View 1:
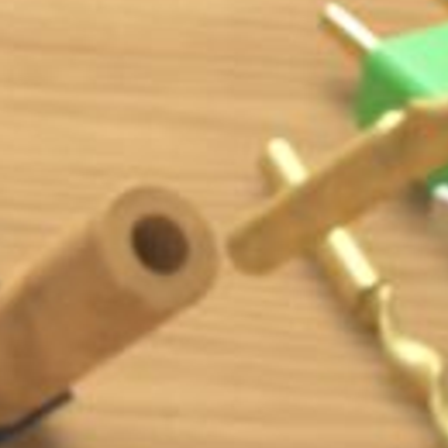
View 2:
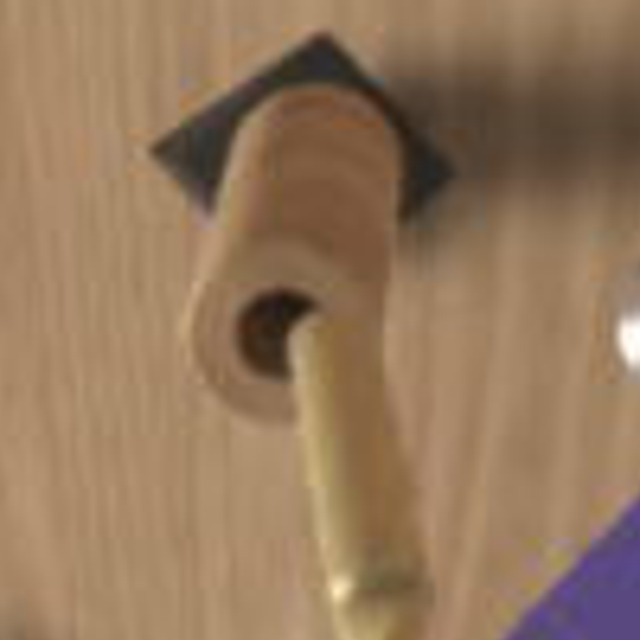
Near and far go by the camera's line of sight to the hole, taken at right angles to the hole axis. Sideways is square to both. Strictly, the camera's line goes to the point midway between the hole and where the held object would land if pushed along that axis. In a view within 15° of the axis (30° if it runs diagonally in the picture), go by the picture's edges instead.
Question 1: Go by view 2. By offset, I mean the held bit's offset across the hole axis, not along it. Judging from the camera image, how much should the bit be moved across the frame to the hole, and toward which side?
3.3 mm toward the left
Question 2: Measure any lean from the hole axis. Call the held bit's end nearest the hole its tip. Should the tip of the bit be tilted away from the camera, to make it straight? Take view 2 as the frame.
Yes
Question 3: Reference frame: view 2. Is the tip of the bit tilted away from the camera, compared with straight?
No
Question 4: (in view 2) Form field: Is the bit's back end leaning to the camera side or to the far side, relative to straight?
The back end leans 6° to the far side.
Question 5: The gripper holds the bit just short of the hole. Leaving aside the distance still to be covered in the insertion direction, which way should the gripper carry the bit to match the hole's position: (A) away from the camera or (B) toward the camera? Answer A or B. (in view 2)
A
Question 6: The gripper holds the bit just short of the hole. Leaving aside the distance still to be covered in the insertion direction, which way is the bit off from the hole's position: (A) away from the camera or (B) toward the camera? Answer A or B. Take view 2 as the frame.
B
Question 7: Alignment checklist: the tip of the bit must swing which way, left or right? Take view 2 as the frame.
right
